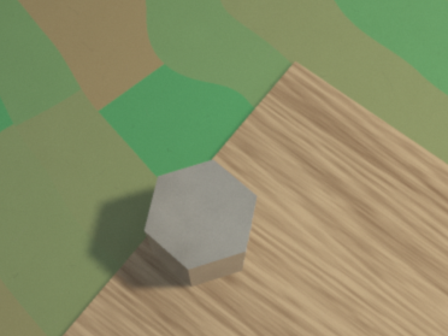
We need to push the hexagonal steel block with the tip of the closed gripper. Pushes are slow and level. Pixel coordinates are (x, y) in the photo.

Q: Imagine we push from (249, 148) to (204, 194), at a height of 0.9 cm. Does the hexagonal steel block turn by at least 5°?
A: Yes
